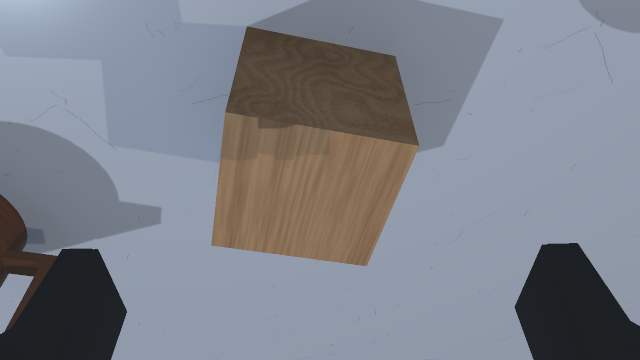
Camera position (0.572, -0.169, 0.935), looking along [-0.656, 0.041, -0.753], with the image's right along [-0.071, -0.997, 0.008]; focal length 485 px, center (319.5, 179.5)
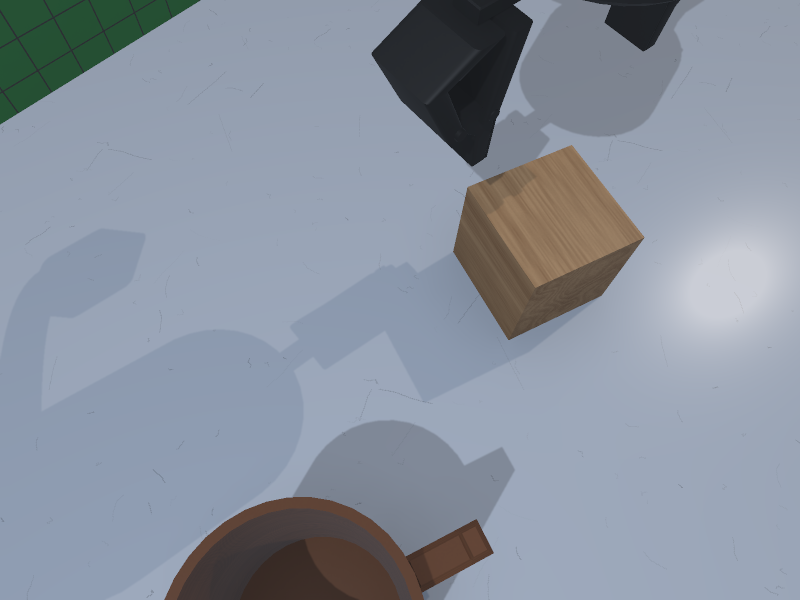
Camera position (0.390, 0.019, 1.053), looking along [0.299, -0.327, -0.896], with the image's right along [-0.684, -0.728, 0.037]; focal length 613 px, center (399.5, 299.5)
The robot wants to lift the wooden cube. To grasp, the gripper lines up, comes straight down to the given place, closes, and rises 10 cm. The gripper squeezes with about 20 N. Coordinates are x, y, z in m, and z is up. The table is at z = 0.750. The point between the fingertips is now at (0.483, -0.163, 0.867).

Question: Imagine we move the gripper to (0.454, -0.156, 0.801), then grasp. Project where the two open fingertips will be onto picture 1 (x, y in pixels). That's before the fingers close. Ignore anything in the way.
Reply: (179, 186) and (432, 183)

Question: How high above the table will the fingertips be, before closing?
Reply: 0.051 m

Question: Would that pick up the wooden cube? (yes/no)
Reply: yes

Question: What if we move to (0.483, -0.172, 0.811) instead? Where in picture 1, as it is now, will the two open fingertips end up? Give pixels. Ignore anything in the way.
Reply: (198, 134) and (497, 130)

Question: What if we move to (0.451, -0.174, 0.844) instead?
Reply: (210, 283) and (516, 279)

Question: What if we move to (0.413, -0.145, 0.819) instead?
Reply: (169, 294) and (403, 291)

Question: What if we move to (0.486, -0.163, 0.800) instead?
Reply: (174, 107) and (461, 104)

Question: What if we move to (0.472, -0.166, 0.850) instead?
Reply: (158, 253) and (507, 249)

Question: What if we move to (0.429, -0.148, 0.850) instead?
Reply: (143, 344) and (428, 341)
